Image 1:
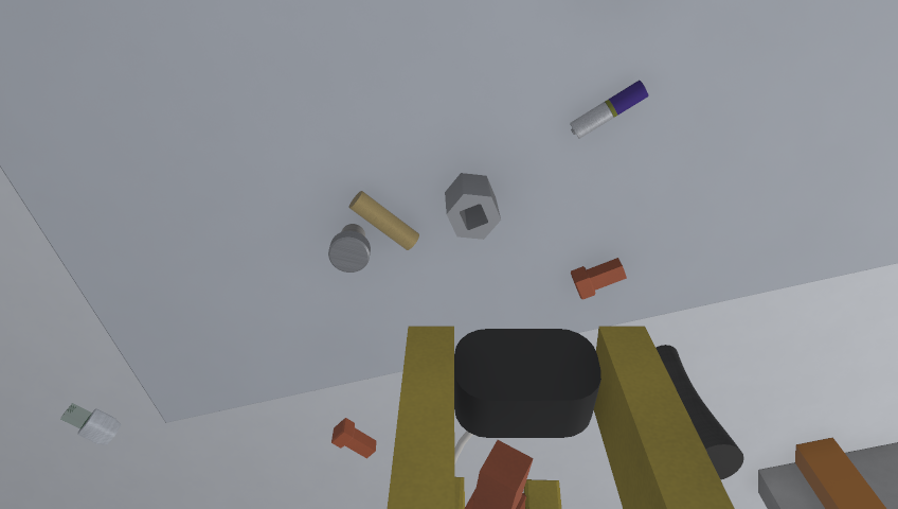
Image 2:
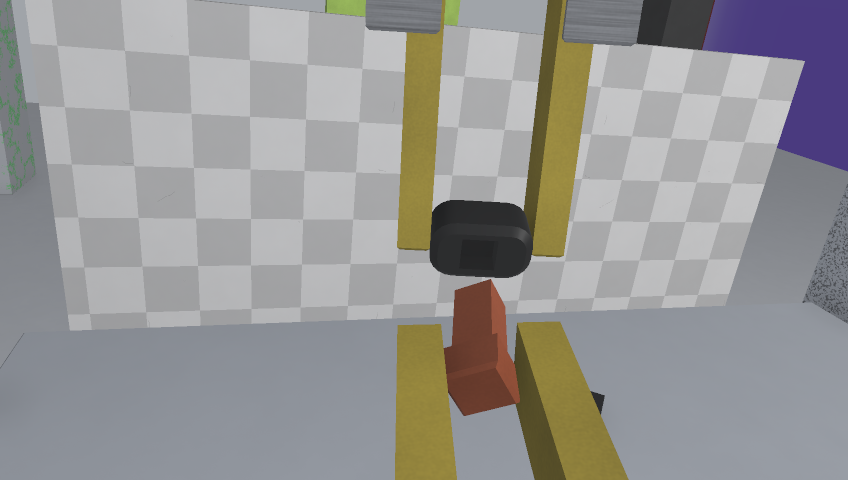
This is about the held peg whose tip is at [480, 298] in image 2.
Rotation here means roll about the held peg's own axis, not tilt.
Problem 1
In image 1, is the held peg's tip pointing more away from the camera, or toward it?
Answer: Toward
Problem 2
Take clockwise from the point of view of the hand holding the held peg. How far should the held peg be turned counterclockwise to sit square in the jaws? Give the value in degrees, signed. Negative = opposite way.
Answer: -26
